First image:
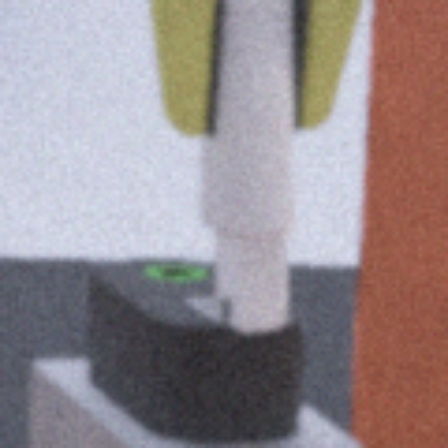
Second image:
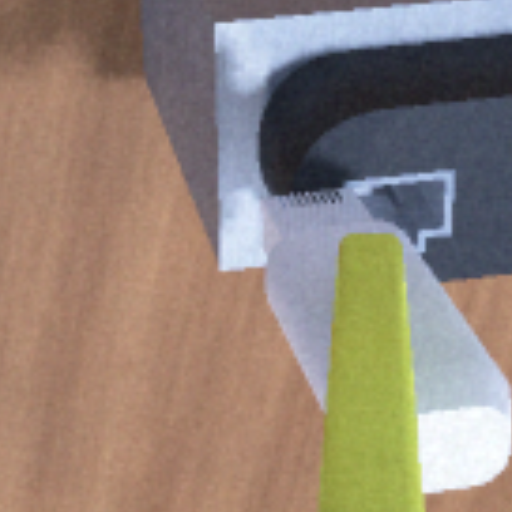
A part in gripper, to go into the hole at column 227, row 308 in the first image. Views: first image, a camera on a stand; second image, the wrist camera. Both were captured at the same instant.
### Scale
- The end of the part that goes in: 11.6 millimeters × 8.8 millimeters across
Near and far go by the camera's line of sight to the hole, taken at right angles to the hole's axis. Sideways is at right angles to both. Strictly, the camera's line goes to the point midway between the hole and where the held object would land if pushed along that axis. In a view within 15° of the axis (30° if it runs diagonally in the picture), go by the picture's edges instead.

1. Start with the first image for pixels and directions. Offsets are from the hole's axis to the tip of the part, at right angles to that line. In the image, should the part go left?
Yes
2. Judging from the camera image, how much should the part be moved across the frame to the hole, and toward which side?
3 mm toward the left
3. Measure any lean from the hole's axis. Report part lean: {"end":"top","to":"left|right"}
{"end":"top","to":"left"}
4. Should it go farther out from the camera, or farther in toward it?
Farther out from the camera, 11 mm.
